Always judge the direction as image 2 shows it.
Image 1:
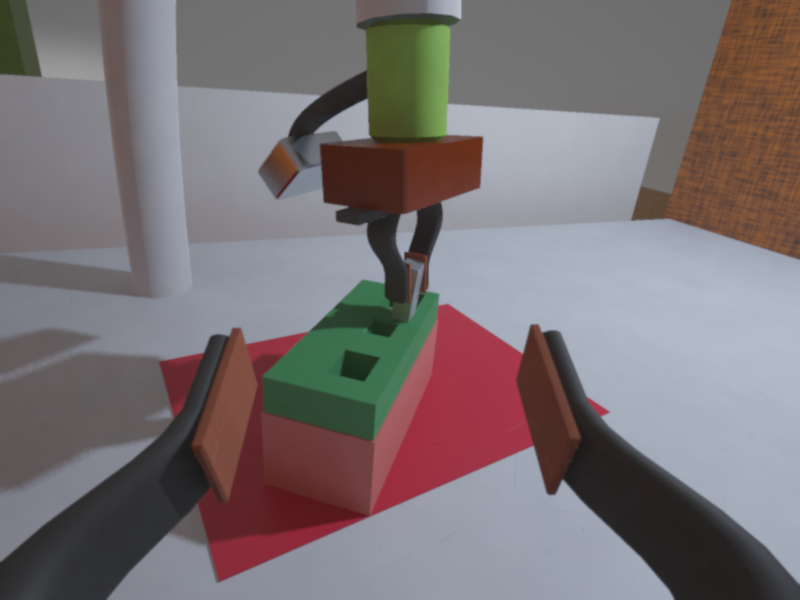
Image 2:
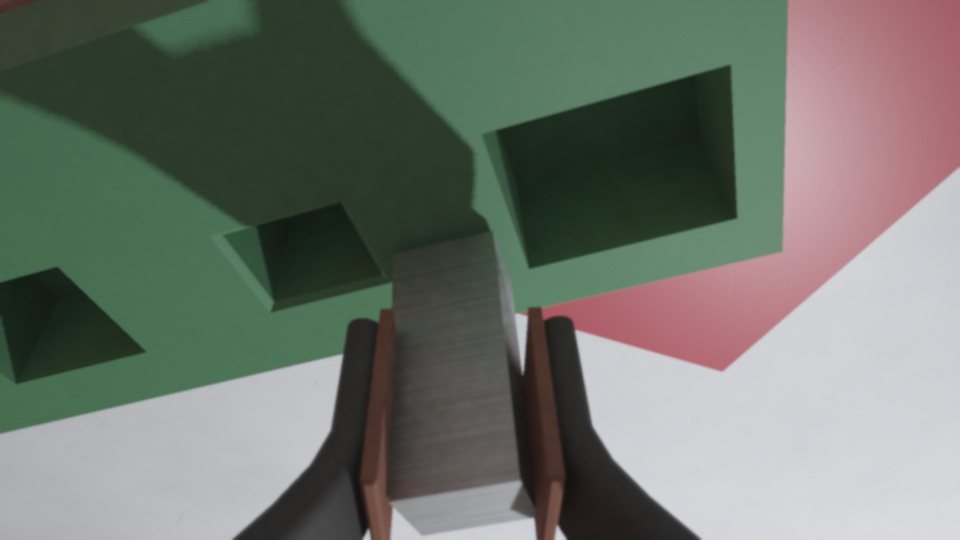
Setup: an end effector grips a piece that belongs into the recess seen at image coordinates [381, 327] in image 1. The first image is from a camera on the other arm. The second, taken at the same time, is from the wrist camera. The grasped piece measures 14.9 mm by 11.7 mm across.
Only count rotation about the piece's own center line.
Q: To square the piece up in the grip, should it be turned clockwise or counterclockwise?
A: clockwise

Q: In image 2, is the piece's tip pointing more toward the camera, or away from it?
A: away
